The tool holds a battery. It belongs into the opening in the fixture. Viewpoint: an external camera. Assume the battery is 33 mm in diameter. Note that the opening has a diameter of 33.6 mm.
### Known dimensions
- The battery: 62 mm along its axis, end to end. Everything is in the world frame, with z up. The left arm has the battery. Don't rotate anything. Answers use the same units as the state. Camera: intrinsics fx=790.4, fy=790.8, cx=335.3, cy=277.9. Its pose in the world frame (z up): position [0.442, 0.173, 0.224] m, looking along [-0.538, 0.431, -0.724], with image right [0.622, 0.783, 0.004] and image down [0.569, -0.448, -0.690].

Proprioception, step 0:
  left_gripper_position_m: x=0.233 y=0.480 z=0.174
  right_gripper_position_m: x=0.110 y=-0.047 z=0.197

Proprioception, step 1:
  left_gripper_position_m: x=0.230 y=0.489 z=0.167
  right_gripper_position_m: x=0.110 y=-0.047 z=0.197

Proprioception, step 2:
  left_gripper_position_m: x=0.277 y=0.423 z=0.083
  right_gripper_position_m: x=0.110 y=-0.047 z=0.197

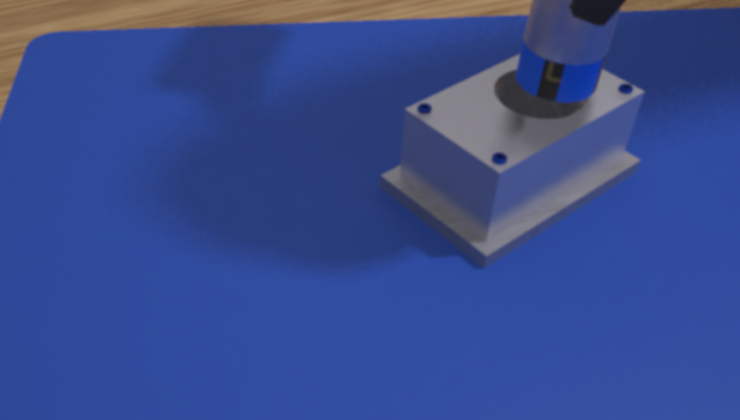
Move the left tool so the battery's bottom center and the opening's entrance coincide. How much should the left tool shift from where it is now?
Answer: x=-0.002 y=-0.006 z=-0.004
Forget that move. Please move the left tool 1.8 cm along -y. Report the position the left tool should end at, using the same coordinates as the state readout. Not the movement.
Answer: x=0.277 y=0.405 z=0.083
